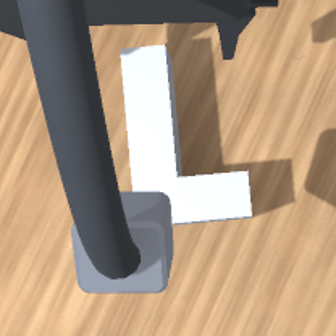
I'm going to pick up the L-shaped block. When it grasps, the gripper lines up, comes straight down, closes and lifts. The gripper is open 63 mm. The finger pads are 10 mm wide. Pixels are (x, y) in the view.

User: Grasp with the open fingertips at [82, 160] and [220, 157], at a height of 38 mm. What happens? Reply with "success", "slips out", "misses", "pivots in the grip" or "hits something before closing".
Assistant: misses
